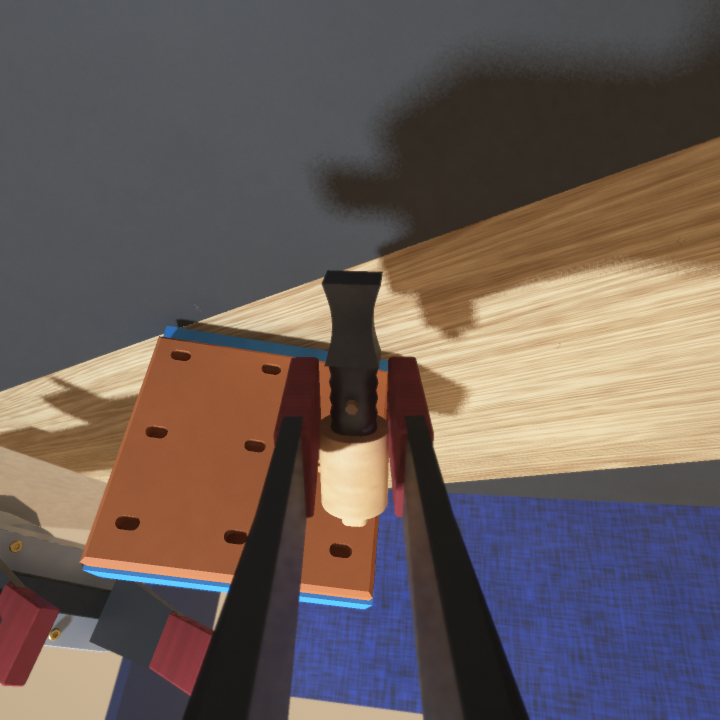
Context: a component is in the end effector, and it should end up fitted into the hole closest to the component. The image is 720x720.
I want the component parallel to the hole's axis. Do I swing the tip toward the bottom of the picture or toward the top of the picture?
up
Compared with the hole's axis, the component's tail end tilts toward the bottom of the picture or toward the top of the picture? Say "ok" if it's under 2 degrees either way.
up
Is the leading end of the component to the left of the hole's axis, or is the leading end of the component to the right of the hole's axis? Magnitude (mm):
right, 0.5 mm
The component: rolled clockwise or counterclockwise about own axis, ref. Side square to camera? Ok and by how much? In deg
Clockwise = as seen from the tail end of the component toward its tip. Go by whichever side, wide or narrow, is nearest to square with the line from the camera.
clockwise, 6 degrees
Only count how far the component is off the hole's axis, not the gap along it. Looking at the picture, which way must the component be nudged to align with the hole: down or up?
Down
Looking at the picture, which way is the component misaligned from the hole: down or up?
Up
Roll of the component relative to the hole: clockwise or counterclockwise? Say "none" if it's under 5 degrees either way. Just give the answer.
none
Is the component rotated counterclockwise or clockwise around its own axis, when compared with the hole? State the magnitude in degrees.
clockwise, 1 degree
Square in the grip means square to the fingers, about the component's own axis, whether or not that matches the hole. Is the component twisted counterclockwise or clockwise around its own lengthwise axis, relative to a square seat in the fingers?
clockwise
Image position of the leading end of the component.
[354, 521]
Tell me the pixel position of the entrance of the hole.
[340, 550]
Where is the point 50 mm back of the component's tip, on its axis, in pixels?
[353, 353]
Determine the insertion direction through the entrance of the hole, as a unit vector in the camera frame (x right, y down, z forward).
[-0.13, 0.49, 0.86]
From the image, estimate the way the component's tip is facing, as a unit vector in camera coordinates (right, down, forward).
[0.00, 0.89, 0.46]
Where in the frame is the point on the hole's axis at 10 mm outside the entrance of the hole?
[344, 544]
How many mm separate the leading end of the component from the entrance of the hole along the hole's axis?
Hard to tell when looking along the axis: about 14 to 33 mm. A look from the side would help.
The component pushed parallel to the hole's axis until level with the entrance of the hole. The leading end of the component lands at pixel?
[342, 541]
